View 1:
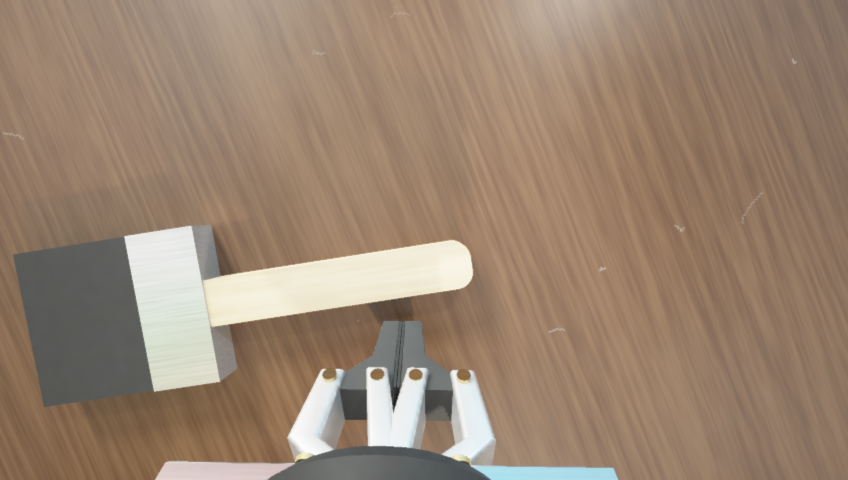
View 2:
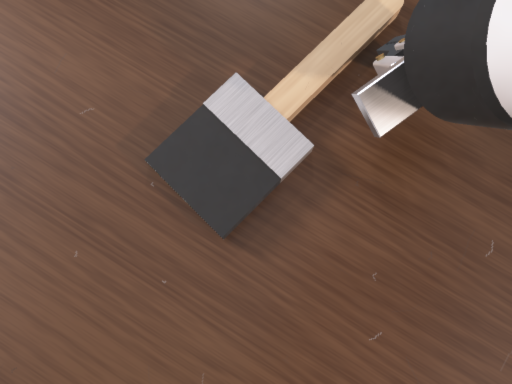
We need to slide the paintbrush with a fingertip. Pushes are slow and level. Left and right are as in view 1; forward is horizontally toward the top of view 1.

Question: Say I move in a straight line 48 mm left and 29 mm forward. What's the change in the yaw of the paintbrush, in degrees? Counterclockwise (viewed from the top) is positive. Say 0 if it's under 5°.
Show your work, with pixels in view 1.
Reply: The push goes from [403, 335] to [279, 261].
In view 1, it goes mostly left.
The center of mass is at [202, 302]. Projected to the push's height, it's at [198, 304].
The push's line passes above the center of mass.
Pushing left, above the center of mass, turns it counterclockwise.
Answer: 21
